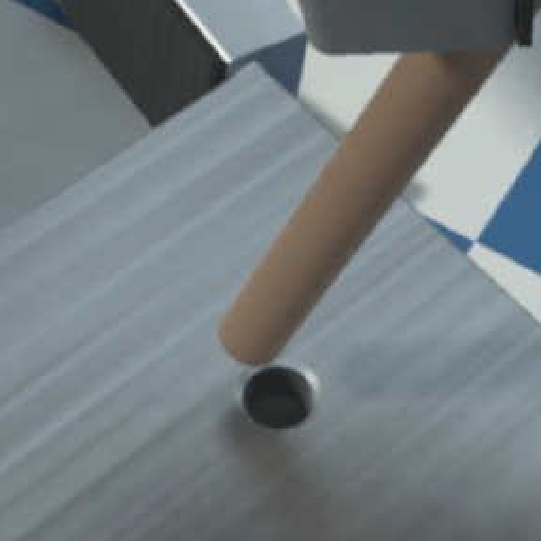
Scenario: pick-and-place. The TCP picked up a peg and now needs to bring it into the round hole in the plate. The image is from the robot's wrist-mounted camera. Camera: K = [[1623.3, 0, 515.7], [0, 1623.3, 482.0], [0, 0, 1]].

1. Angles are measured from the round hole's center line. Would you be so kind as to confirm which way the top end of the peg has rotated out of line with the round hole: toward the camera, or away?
Away

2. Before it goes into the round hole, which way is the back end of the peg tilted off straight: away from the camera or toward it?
The back end is tilted 2° away from the camera.

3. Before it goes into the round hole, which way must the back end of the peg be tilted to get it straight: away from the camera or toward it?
The back end must be tilted 2° toward the camera.

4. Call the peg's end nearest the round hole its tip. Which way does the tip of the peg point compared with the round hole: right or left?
Left

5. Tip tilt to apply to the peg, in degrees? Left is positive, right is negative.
-19°

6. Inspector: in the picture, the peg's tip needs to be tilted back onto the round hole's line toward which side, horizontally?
Right

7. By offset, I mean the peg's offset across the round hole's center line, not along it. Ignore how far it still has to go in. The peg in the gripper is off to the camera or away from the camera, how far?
Away from the camera, 0.9 mm.

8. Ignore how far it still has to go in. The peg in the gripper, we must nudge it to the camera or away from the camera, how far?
To the camera, 0.9 mm.

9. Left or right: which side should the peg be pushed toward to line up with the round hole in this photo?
right
